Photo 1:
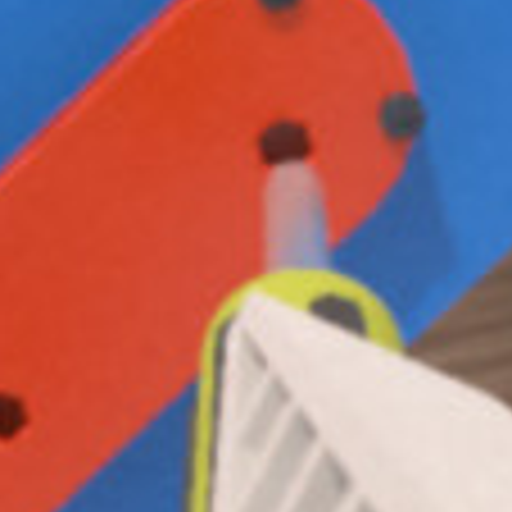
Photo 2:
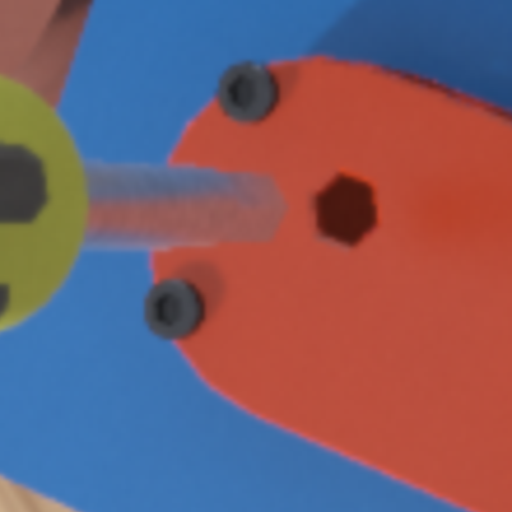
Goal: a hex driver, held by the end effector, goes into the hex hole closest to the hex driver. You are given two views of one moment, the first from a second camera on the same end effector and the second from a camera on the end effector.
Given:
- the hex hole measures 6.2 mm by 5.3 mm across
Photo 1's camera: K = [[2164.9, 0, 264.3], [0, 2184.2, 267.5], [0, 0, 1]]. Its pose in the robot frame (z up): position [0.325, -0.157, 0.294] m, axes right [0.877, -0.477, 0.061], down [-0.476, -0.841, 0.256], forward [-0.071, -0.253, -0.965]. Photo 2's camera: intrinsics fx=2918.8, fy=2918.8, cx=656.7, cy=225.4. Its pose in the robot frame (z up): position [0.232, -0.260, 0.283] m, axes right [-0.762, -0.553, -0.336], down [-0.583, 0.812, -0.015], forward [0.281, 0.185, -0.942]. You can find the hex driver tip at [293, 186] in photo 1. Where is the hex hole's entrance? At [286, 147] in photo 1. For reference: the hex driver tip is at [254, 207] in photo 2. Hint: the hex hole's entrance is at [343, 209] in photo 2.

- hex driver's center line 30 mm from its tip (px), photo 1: [299, 294]
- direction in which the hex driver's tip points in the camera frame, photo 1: [0.00, -0.34, 0.94]
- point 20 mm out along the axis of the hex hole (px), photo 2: [223, 203]
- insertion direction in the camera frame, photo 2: [0.34, 0.01, 0.94]
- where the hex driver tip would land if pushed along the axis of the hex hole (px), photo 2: [349, 212]
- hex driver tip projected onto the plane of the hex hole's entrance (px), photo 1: [281, 151]

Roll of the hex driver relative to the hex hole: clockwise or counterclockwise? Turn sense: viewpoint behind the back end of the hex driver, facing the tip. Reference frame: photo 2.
counterclockwise

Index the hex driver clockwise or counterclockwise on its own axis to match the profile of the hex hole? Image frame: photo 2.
clockwise

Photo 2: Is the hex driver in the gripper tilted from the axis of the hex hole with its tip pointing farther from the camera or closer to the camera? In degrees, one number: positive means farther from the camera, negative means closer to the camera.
6

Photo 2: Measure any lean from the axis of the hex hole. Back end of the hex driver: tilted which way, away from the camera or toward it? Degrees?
Toward the camera, 6°
